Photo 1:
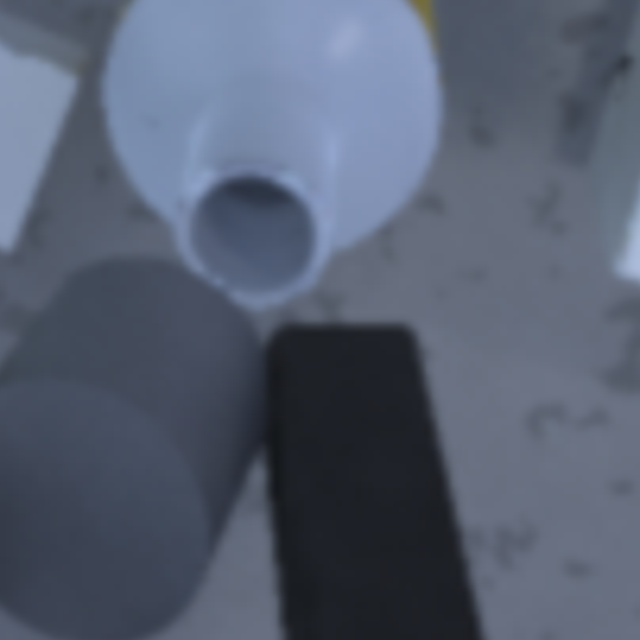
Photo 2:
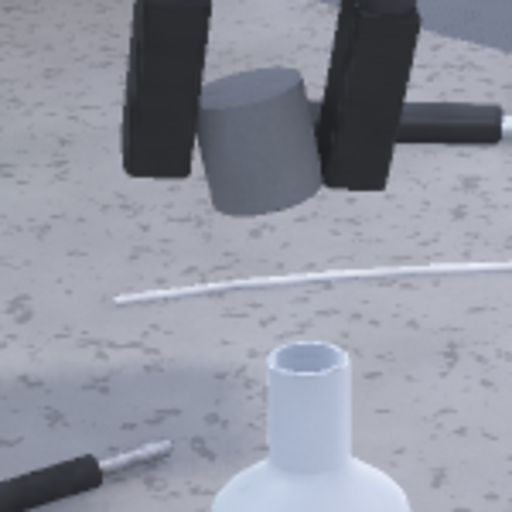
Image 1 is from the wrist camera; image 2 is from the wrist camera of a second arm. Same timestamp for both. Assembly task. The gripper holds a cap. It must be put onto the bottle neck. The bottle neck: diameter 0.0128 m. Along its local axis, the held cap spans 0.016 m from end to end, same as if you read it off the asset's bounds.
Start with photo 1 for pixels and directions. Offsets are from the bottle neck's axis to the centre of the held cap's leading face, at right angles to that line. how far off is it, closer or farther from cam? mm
closer, 2 mm

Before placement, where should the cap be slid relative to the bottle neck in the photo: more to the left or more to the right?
It should be slid more to the right.

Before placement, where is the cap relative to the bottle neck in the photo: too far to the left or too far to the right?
It's too far to the left.

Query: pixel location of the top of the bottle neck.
[252, 235]

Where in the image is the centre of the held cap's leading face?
[153, 372]

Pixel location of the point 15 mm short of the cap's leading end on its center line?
[78, 500]

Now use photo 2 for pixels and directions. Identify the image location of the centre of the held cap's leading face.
[268, 194]

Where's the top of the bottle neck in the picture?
[307, 357]

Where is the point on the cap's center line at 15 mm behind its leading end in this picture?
[247, 97]

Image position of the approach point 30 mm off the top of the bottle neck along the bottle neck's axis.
[304, 170]

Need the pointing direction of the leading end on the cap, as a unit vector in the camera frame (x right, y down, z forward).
[0.21, 0.85, 0.48]

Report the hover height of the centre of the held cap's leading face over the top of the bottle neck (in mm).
26 mm

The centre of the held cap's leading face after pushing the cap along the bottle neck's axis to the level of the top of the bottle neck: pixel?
[272, 353]

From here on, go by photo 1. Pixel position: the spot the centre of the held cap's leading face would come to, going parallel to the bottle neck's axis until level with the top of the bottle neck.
[190, 199]
